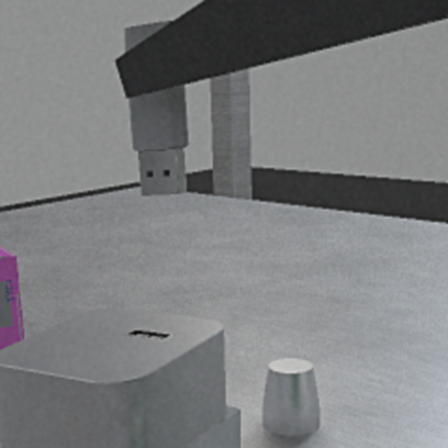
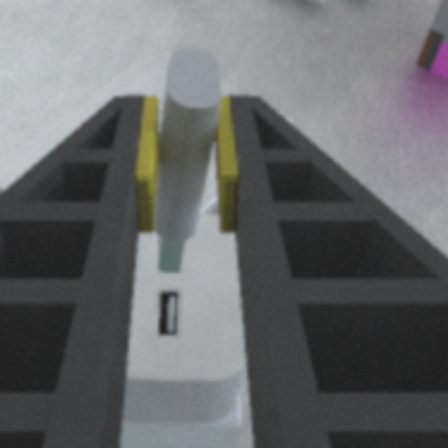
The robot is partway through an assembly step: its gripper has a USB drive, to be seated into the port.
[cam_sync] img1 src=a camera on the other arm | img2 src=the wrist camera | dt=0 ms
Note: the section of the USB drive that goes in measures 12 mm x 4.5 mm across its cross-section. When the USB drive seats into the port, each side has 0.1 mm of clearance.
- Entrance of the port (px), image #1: [148, 334]
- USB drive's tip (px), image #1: [164, 194]
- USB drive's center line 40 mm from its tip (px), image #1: [152, 39]
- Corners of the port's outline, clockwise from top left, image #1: [126, 334], [135, 329], [171, 334], [162, 339]
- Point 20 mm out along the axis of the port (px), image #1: [145, 267]
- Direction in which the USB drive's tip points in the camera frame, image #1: [0.09, 0.97, 0.21]
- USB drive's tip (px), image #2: [169, 248]
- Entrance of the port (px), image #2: [168, 312]
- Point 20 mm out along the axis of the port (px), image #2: [170, 270]
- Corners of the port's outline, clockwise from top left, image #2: [160, 290], [178, 291], [176, 335], [157, 334]
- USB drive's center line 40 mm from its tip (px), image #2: [191, 94]
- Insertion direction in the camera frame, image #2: [-0.05, 0.70, 0.71]
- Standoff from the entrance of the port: 41.0 mm
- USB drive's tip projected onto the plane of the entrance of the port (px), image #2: [165, 341]
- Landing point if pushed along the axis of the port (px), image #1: [171, 338]
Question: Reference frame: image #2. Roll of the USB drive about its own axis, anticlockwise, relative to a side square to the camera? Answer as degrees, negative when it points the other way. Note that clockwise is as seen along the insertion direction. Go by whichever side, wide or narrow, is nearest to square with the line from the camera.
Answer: 6
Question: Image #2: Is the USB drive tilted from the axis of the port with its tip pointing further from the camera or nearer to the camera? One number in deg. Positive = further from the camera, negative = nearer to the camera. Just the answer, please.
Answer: -4
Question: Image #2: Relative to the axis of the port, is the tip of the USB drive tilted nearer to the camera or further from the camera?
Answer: Nearer
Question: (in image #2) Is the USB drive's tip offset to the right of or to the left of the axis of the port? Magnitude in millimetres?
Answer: Left, 0.5 mm
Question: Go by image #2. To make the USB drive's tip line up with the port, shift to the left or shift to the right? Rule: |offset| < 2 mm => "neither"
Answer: neither
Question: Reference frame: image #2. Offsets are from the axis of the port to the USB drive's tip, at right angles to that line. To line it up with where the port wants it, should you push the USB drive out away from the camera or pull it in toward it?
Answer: Push out
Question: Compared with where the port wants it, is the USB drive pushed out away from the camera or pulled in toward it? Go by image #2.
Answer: Pulled in
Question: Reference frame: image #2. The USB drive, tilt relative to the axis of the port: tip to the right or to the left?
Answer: Left
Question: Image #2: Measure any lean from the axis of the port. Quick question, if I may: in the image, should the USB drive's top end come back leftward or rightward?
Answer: It should come back 4° leftward.
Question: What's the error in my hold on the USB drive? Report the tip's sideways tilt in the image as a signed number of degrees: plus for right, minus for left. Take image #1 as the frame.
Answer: 2°
